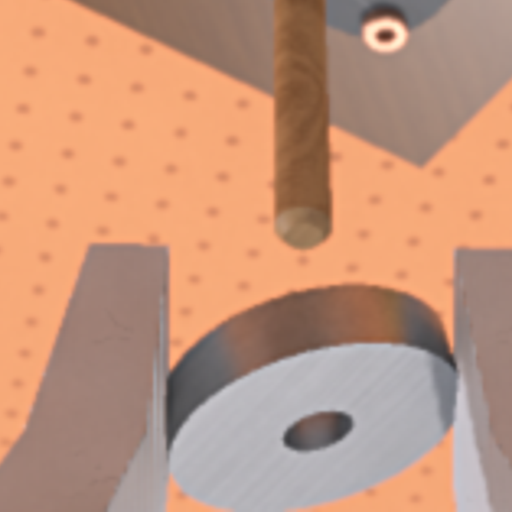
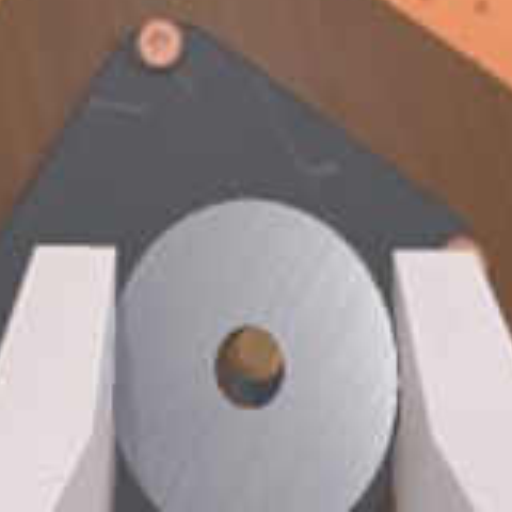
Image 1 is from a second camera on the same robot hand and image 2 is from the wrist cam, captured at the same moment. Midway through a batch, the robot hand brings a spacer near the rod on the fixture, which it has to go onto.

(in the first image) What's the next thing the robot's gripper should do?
Swing the spacer's tail end 11.9° to the left and 6.2° nearer to the camera, pivoting on its leading end. Then push it straight on.
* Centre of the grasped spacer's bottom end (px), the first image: (305, 369)
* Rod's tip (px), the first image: (303, 237)
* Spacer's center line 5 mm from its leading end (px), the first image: (316, 423)
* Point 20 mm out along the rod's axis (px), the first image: (306, 427)
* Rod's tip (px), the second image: (257, 347)
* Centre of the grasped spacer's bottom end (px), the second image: (260, 365)
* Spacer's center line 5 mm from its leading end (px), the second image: (251, 367)
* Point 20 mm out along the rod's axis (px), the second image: (261, 374)
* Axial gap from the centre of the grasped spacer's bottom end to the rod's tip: 14.4 mm
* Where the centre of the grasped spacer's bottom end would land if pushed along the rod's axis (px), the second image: (257, 346)
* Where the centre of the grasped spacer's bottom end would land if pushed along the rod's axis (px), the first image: (303, 237)
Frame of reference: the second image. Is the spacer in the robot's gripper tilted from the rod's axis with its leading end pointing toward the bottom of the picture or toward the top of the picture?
Down
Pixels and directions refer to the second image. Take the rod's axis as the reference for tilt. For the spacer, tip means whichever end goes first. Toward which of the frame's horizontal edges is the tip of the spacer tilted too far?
Toward the bottom edge
